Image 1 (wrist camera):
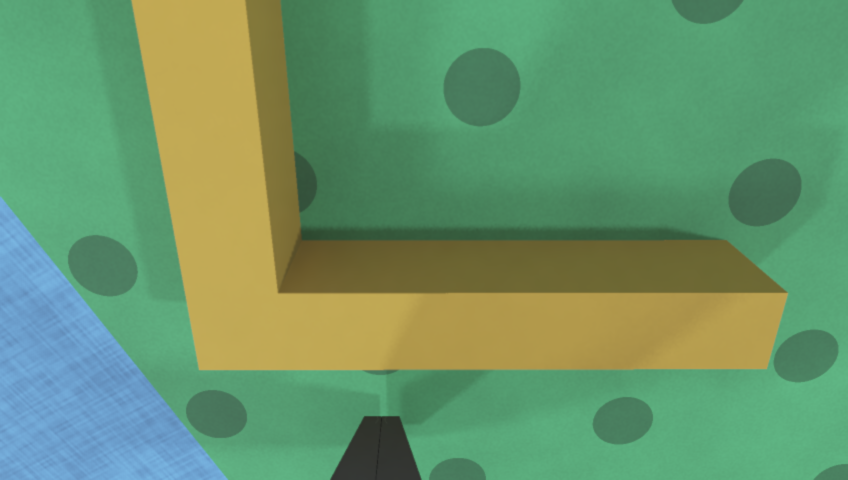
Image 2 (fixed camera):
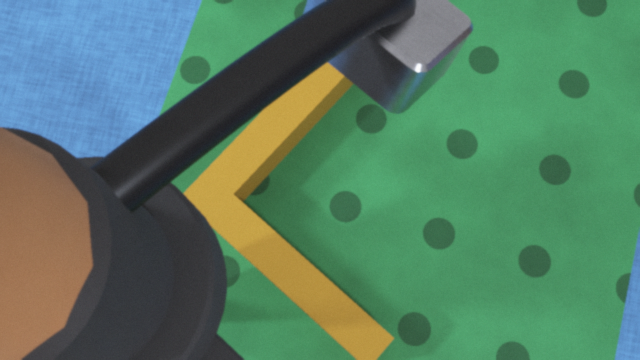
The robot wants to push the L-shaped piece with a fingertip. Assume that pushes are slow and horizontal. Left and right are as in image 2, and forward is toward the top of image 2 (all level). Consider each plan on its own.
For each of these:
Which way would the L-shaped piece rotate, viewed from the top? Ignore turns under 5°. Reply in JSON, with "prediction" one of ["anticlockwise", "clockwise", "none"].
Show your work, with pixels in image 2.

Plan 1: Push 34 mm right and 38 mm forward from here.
Center of mass: (288, 197)
Path: (189, 307) to (262, 228)
The line of the push goes through the center of mass.
That leaves almost no lever to turn it.
Answer: {"prediction": "none"}

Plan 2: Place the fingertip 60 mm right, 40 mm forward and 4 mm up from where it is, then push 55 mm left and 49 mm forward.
Center of mass: (288, 197)
Path: (315, 224) to (207, 129)
Looking along the push, its line passes 1 mm left of the center of mass.
That leaves almost no lever to turn it.
Answer: {"prediction": "none"}
